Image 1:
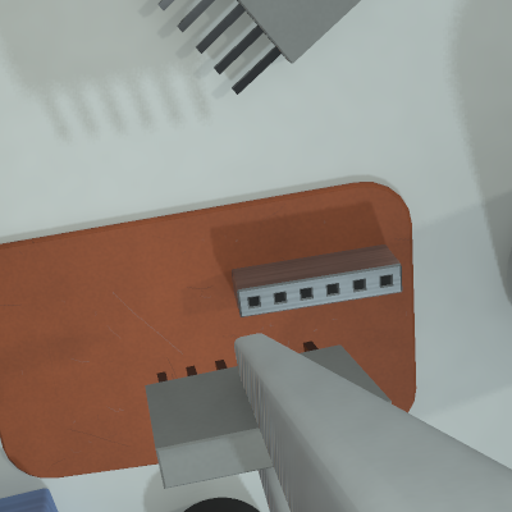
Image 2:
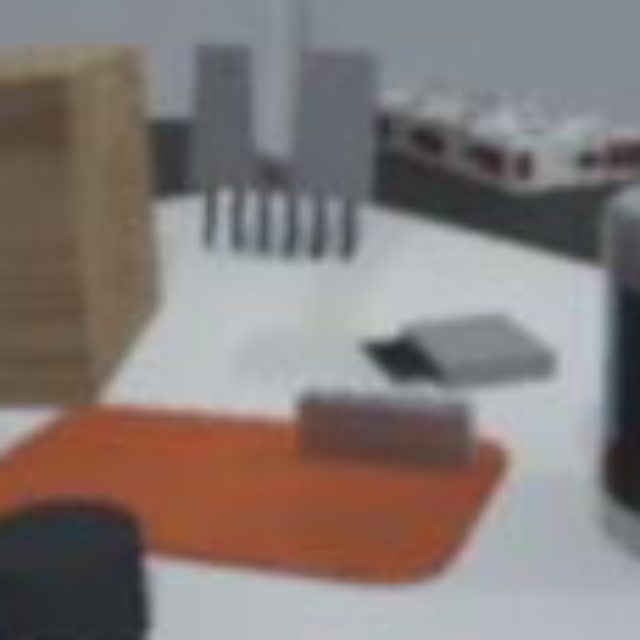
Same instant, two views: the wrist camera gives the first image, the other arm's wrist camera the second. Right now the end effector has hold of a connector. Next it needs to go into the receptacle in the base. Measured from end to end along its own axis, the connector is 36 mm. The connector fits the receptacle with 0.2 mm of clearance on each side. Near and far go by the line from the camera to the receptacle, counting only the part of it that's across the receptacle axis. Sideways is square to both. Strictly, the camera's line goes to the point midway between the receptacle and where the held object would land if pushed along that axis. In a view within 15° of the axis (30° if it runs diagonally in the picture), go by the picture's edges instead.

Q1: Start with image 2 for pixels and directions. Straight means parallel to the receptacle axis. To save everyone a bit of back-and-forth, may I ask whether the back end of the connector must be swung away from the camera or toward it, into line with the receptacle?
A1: Toward

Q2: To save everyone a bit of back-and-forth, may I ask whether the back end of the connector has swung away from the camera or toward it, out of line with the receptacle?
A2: Away

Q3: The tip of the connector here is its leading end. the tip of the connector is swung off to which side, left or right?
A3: left

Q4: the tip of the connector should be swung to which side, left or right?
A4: right

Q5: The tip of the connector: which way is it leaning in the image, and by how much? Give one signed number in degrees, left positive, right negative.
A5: 6.4°

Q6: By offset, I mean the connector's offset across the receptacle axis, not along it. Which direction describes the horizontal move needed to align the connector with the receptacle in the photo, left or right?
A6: Right

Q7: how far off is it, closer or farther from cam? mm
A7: farther, 7.2 mm
